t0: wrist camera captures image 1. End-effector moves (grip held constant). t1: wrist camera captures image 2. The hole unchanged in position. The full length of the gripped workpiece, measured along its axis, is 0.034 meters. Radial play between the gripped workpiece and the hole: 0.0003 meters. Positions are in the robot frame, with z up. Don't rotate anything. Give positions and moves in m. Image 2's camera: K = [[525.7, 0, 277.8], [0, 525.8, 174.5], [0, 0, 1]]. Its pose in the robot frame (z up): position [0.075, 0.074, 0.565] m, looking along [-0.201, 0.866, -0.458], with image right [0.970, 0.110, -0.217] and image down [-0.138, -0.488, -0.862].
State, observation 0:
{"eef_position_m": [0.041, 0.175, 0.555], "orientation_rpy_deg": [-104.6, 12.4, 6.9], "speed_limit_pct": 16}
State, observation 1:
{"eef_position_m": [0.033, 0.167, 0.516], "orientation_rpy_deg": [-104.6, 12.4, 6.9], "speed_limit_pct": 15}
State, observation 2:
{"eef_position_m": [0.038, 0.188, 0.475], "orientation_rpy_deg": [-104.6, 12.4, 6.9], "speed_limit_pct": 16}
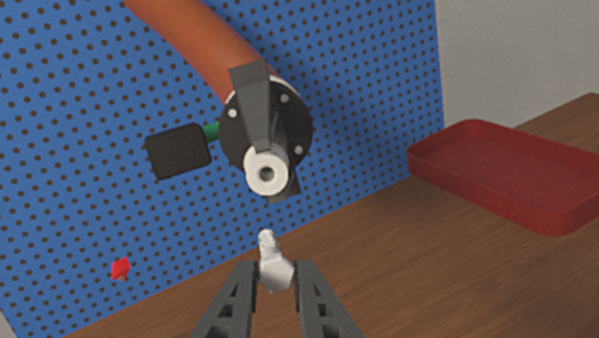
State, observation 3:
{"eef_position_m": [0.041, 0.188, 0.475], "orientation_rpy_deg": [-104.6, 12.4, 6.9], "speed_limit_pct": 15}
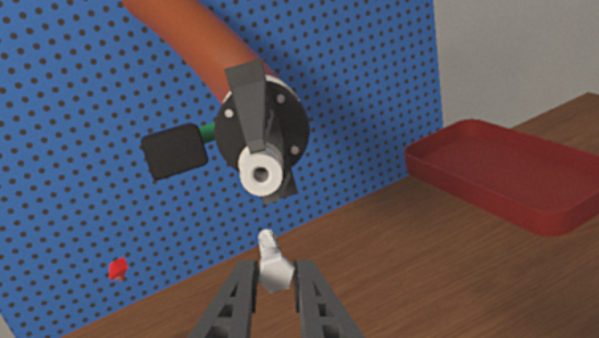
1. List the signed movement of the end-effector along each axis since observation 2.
[0.003, 0.000, 0.000]
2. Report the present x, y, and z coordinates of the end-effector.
[0.041, 0.188, 0.475]
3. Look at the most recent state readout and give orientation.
[-104.6, 12.4, 6.9]
